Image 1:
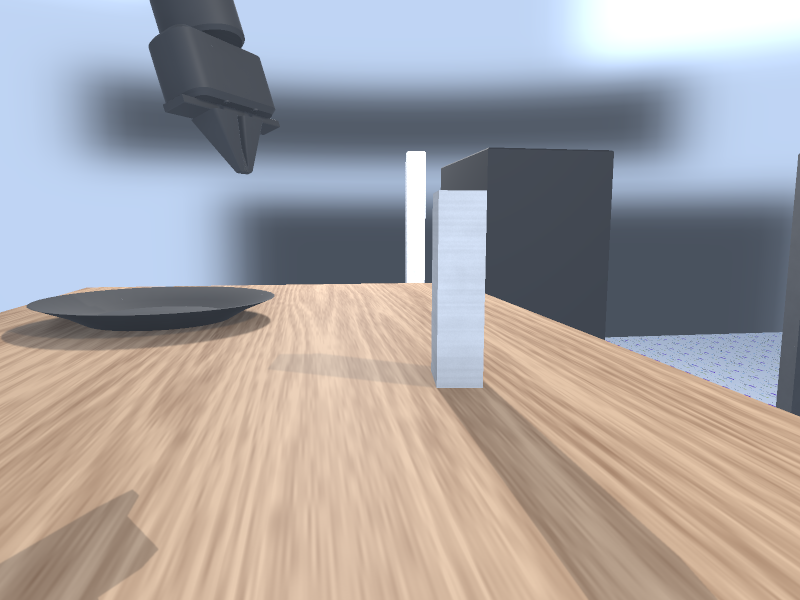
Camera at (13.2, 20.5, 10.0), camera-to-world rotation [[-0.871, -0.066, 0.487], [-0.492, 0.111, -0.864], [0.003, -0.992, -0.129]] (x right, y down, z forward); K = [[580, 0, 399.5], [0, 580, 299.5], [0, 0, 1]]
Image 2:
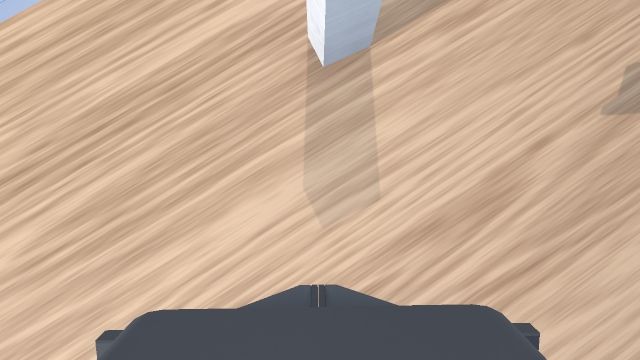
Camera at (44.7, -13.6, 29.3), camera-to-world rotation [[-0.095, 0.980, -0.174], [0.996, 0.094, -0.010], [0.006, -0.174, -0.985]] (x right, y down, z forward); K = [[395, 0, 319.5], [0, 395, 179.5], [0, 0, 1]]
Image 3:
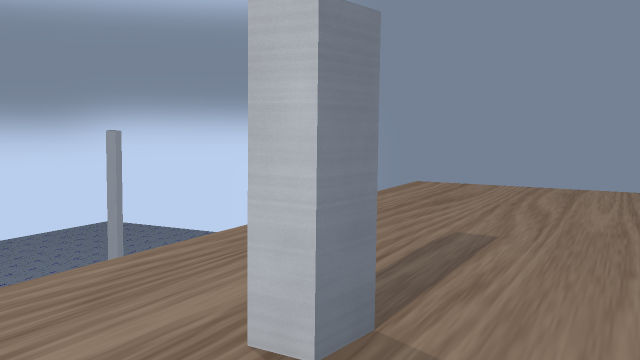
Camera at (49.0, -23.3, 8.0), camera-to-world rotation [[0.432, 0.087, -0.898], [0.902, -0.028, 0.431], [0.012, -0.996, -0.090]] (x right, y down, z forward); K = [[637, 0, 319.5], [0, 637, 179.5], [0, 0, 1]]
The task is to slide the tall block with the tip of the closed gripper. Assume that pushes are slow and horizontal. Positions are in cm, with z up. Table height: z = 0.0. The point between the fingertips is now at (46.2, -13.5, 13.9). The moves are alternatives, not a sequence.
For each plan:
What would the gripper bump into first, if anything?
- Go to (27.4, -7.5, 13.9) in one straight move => Nothing
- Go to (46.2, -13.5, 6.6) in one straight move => Nothing
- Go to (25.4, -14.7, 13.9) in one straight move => Nothing
